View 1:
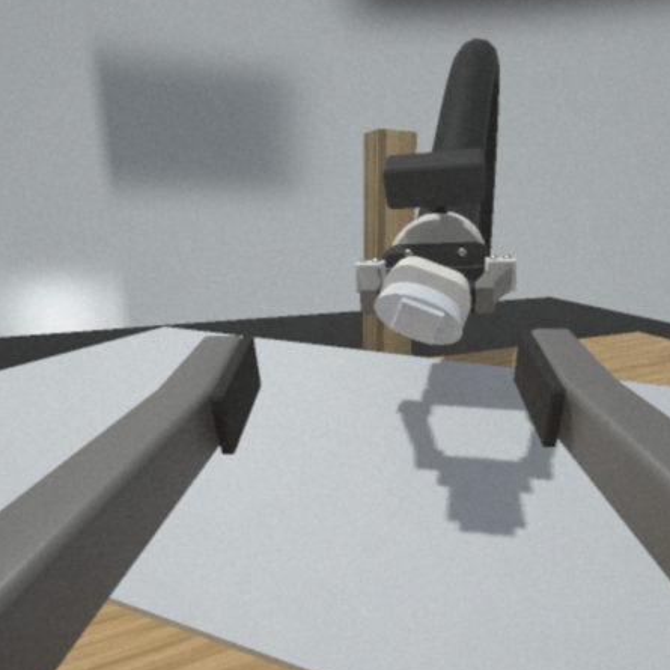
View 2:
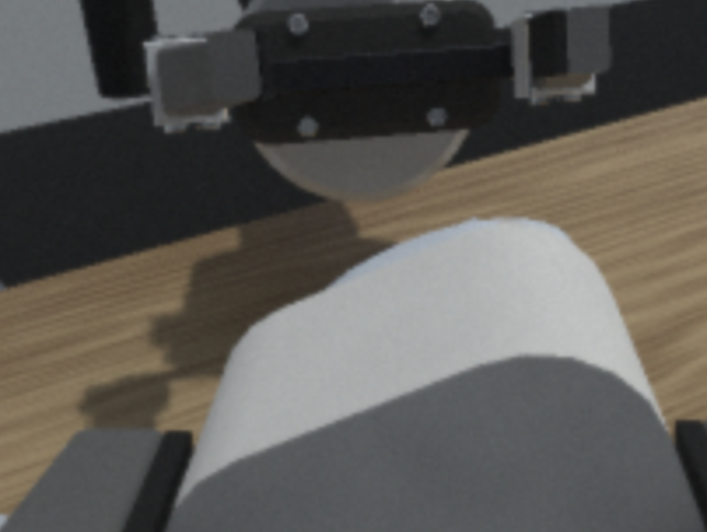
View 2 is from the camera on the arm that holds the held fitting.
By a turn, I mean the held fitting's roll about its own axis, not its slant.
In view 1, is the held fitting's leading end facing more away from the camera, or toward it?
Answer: Toward
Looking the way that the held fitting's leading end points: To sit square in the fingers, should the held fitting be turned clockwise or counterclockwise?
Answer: Clockwise
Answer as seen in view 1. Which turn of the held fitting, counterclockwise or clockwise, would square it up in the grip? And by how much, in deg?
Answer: 22.2° counterclockwise
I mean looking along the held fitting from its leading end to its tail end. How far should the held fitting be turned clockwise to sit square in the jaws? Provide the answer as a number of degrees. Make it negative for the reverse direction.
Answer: -22.2
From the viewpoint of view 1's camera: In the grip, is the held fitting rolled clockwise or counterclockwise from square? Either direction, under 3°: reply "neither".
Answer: Clockwise
